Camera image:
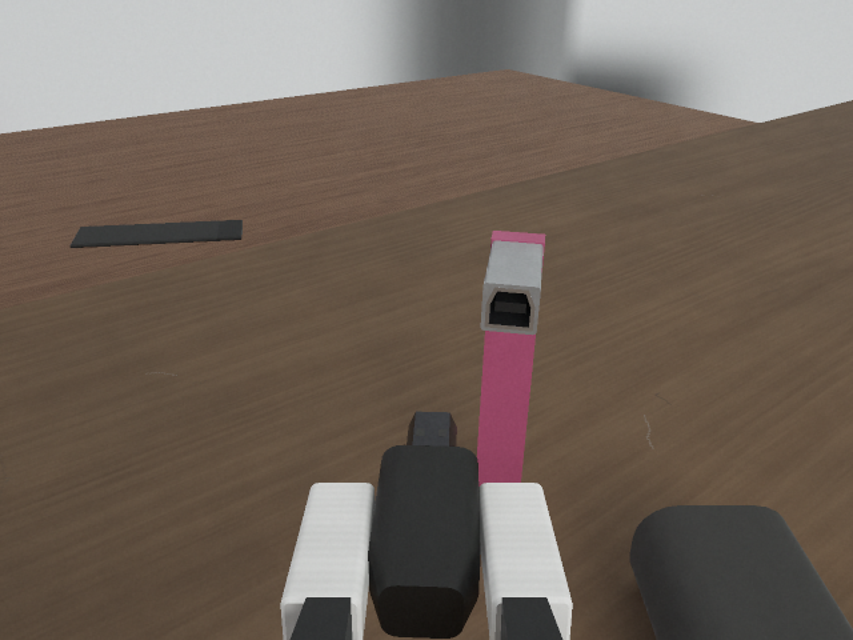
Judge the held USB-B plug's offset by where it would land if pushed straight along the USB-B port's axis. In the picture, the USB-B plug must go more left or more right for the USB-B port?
More right
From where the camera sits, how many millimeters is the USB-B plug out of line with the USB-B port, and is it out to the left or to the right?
10 mm, to the left
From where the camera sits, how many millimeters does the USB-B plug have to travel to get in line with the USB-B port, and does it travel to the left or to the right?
10 mm, to the right
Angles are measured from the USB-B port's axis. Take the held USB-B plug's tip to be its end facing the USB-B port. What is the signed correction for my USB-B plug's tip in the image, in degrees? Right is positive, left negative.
6°
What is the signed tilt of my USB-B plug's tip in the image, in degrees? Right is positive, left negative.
-6°
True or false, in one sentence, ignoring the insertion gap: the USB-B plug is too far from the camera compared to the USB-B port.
True, it is too far from the camera.
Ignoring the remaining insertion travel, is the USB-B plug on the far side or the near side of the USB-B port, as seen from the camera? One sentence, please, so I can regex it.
It is on the far side.
